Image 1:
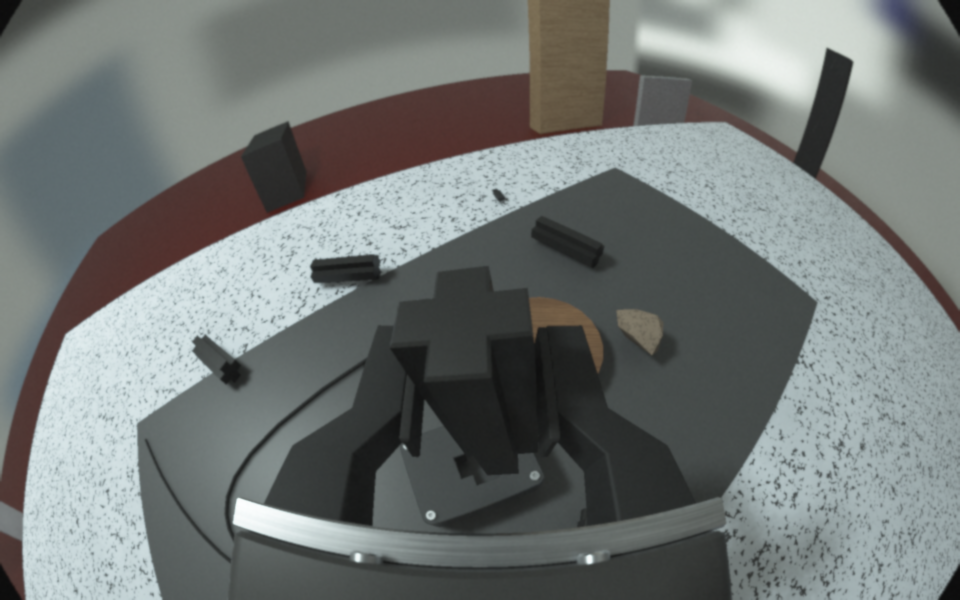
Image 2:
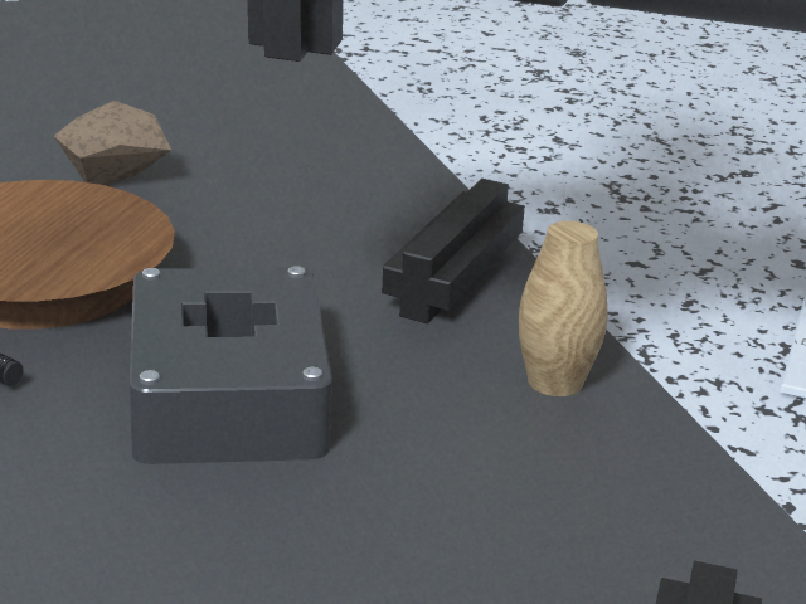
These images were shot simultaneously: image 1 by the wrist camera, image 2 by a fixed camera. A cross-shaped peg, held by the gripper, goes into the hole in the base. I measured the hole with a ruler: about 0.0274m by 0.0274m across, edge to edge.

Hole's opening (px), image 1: (479, 459)
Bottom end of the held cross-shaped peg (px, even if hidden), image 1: (502, 441)
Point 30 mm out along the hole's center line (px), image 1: (475, 445)
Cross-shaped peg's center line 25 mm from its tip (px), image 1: (492, 414)
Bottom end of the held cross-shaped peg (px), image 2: (295, 43)
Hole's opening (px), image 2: (229, 313)
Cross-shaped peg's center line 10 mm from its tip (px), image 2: (295, 9)
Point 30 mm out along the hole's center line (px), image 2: (230, 222)
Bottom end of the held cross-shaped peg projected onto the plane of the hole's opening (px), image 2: (289, 300)
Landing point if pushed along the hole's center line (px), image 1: (504, 483)
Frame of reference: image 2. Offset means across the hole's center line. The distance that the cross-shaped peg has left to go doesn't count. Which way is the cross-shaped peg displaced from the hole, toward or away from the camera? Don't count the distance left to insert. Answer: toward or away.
away
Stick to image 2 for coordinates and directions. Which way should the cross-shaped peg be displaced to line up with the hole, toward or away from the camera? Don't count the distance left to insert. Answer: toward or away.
toward
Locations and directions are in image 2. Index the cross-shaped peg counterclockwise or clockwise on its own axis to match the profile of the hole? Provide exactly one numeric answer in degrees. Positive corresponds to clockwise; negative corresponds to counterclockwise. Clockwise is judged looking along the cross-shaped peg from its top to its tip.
-21
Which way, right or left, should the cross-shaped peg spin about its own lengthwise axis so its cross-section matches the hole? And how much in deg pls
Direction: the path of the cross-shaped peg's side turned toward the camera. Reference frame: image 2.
21° right
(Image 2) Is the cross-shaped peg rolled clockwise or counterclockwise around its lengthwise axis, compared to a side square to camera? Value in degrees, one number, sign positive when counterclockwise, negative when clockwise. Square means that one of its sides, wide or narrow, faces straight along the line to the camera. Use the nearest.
-18
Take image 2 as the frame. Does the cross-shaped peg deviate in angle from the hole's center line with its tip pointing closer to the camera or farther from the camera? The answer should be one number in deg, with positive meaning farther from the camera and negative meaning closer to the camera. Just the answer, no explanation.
5
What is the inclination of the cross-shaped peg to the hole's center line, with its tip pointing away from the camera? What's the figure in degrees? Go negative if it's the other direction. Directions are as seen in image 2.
5
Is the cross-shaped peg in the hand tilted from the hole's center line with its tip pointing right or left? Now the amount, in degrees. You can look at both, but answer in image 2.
2° right
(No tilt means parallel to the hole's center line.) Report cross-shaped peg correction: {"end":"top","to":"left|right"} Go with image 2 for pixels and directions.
{"end":"top","to":"right"}
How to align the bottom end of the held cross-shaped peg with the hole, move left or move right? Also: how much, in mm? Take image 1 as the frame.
13.6 mm left
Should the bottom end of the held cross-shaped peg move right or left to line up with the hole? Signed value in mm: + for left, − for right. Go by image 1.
13.6
